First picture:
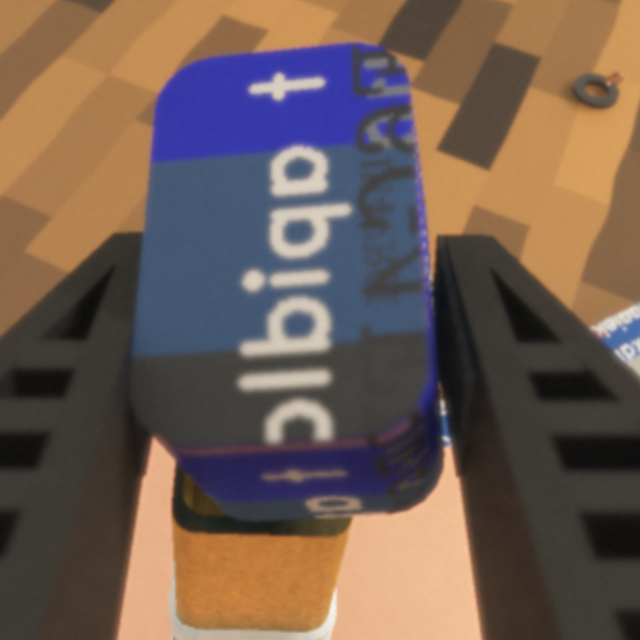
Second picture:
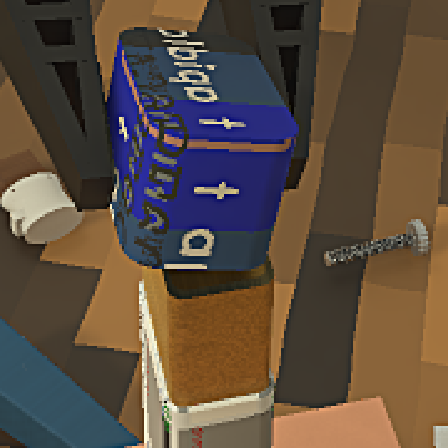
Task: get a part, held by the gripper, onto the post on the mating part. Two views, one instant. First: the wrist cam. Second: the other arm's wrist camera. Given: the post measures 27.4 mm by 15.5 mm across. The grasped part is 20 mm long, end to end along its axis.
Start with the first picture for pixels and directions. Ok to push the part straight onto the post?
No. Swing the part's top 12 deg right and 11 deg farther from the camera, pivoting on its leading end. Move the part 4.2 mm left and 2.5 mm closer to the camera. Then push it straight on.

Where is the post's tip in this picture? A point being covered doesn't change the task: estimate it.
(267, 390)

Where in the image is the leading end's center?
(320, 333)

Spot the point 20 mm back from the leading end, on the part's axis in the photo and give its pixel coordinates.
(279, 224)

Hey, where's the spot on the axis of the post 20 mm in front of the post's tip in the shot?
(278, 258)

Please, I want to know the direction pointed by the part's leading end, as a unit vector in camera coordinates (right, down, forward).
[0.15, 0.53, 0.84]

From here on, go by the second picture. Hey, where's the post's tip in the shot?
(204, 225)

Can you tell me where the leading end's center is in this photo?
(177, 206)

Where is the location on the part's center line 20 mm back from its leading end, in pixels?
(204, 82)

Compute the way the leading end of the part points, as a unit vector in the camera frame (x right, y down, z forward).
[-0.23, 0.92, 0.33]

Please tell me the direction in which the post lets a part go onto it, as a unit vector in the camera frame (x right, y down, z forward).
[-0.05, 0.83, 0.55]

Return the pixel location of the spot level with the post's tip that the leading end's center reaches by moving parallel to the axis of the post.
(178, 239)

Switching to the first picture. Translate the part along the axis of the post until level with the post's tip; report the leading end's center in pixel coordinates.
(314, 372)

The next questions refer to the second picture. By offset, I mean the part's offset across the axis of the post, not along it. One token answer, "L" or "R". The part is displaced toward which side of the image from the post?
L

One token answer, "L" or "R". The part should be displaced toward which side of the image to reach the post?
R

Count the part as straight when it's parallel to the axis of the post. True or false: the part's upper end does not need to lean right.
true
